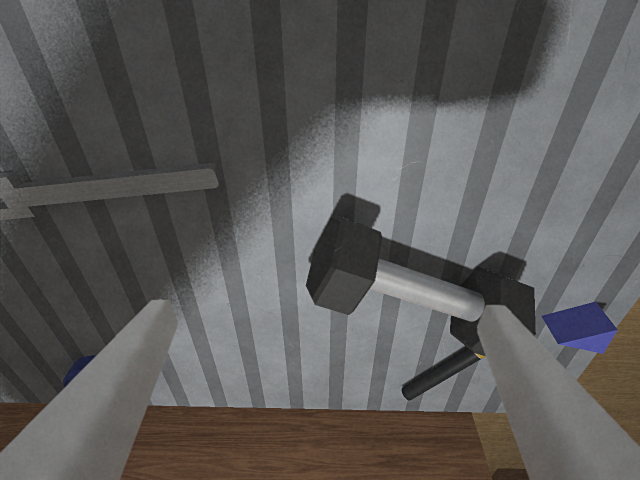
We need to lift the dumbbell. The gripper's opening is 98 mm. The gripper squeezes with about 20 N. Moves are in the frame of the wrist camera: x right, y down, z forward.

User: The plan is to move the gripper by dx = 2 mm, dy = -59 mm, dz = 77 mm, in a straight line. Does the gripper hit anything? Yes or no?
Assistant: No
